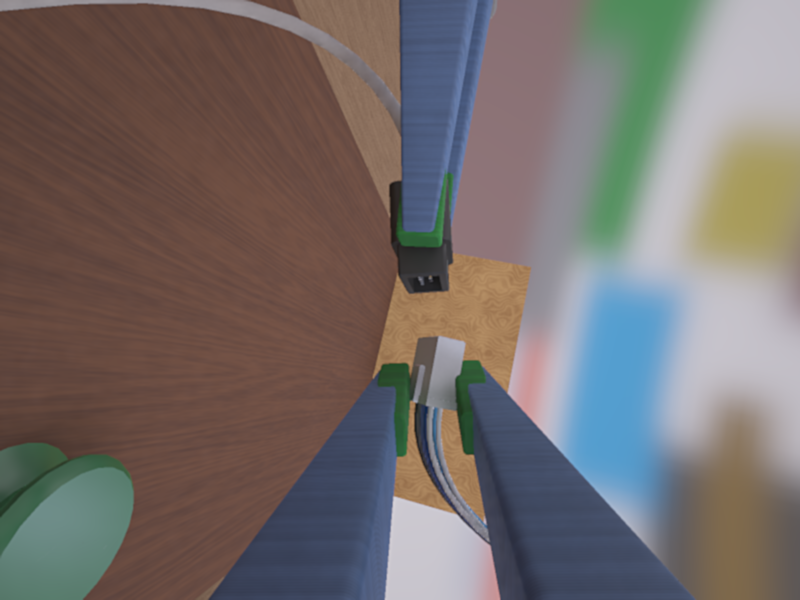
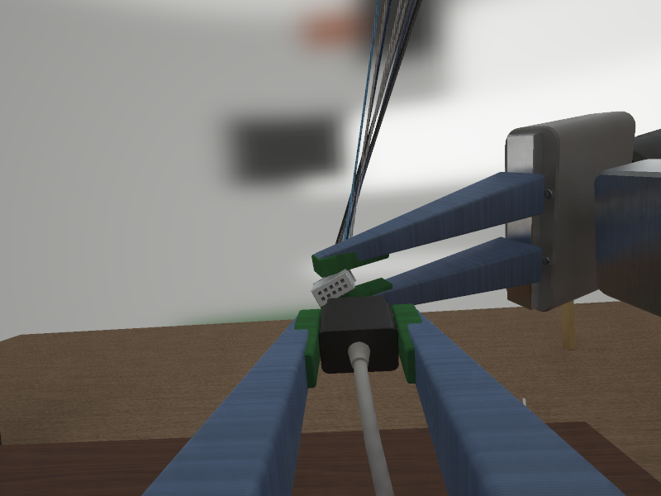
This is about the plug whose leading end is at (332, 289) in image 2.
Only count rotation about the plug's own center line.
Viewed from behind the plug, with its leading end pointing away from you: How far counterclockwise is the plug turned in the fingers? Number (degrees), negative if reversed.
-21.8
